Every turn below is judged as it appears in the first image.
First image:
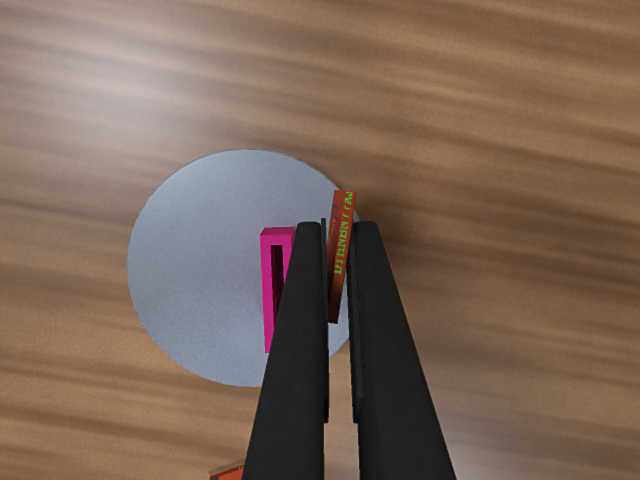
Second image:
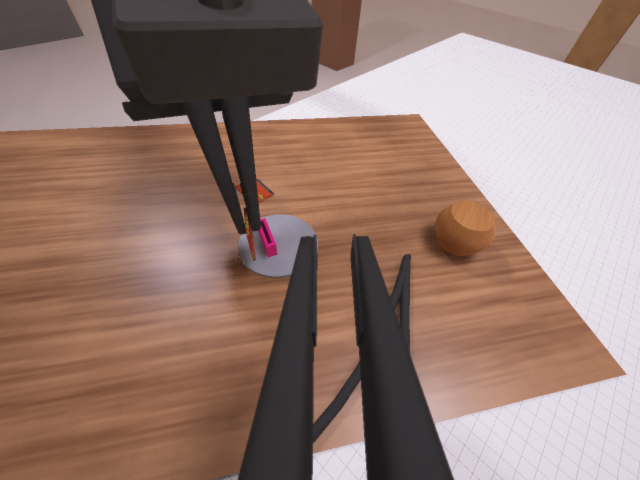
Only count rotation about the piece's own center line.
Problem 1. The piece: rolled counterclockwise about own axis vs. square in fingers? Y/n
No

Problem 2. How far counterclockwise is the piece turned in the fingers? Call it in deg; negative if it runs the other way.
-8
